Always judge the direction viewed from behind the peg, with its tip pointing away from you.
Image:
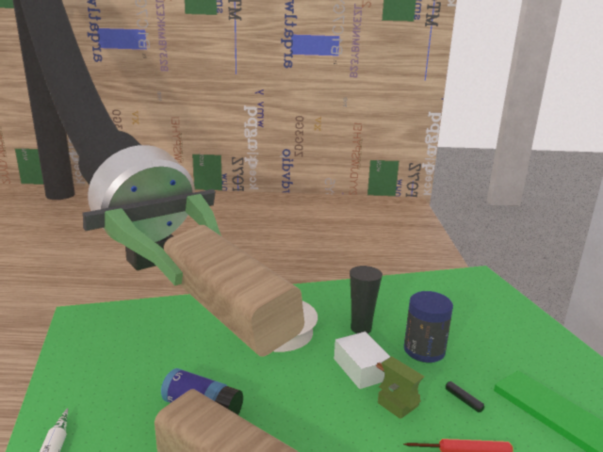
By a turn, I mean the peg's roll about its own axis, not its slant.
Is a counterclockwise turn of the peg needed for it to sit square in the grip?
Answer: Yes

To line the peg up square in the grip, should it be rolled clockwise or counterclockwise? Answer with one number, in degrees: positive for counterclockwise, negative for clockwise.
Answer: 12
